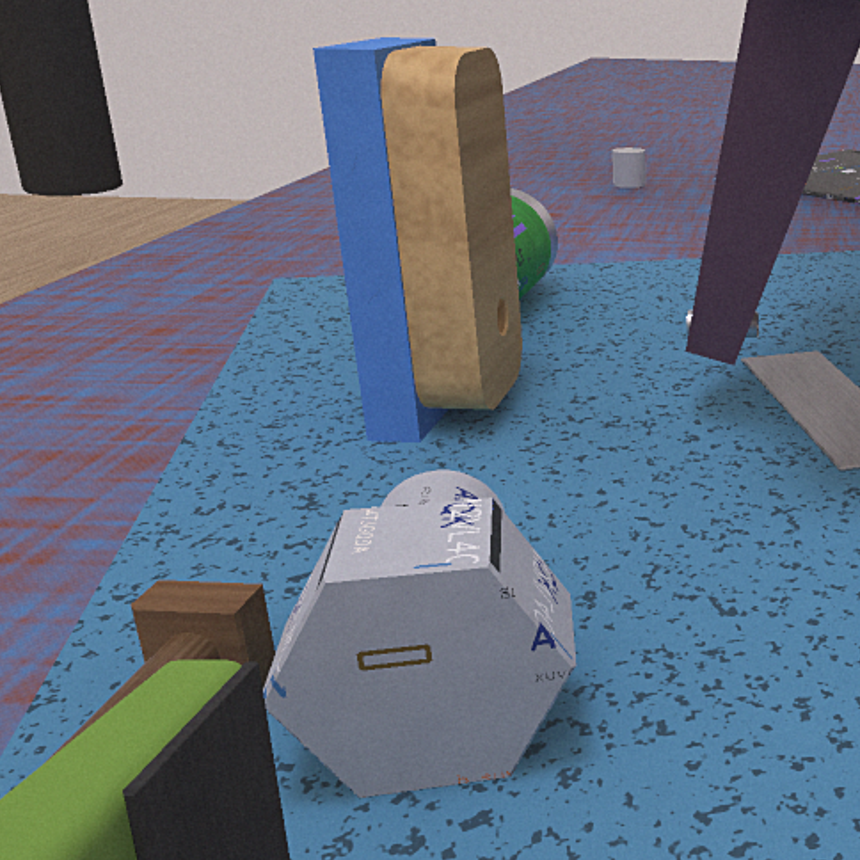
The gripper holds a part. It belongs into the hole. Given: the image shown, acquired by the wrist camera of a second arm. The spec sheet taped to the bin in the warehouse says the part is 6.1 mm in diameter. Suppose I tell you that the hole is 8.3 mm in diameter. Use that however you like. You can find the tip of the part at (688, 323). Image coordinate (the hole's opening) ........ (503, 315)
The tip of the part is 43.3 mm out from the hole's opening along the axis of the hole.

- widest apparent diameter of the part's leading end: 26 px
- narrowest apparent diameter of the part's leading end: 3 px
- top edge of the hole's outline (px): (503, 298)
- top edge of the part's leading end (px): (688, 310)
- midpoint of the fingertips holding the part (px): (712, 349)
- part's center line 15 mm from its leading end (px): (752, 324)
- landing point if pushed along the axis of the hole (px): (503, 317)
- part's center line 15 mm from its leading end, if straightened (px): (752, 324)
